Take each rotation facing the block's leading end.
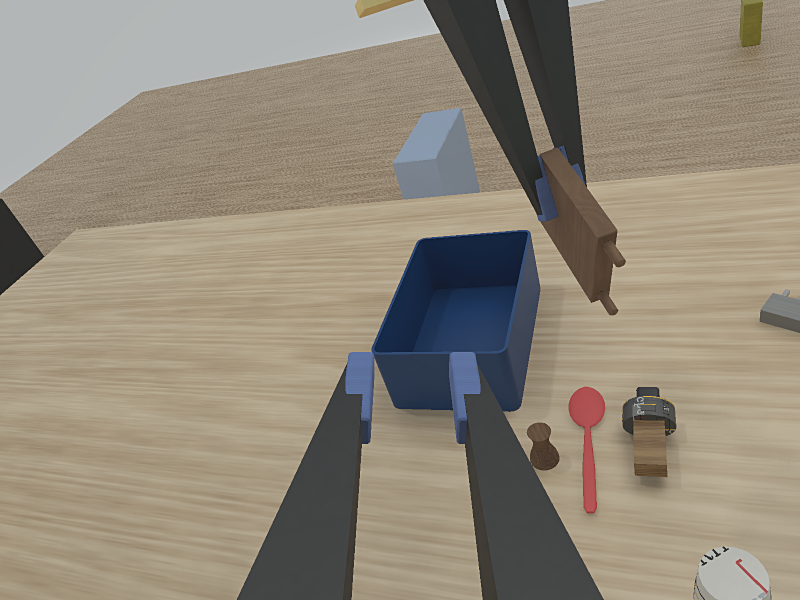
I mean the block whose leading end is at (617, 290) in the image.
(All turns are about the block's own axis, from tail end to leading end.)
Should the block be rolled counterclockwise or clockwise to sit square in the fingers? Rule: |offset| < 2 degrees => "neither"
Clockwise
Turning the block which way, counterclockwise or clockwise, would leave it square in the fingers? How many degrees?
Clockwise, 5.8 degrees
